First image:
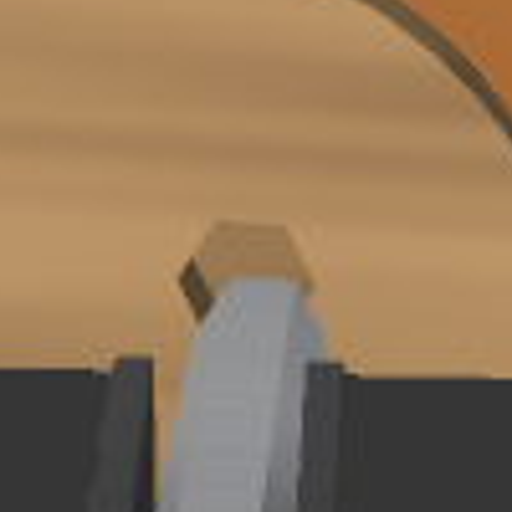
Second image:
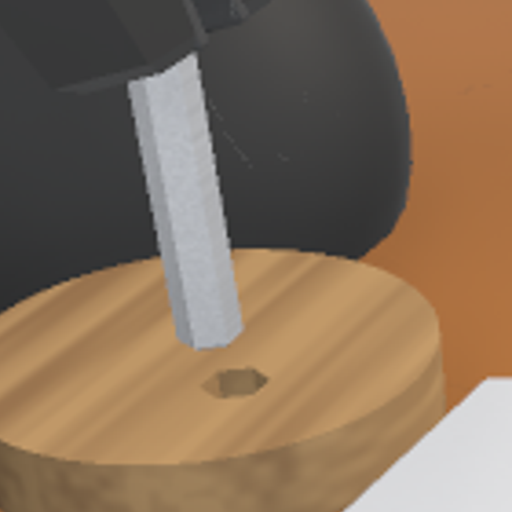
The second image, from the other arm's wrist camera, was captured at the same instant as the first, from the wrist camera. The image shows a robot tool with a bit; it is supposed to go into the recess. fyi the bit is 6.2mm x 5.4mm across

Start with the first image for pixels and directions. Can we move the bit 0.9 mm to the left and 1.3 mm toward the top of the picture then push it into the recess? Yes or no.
No. Roll the bit 3° clockwise, as seen from its back end. Then make that move, and push it straight in.
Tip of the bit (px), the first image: (260, 334)
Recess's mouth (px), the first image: (246, 283)
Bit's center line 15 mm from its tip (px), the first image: (246, 423)
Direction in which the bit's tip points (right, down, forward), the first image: [0.02, -0.01, 1.00]
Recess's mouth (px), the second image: (234, 383)
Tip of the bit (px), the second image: (211, 338)
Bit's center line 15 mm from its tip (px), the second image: (184, 192)
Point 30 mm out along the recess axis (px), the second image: (191, 89)
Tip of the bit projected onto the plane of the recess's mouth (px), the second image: (218, 386)
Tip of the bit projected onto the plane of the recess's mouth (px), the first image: (266, 309)
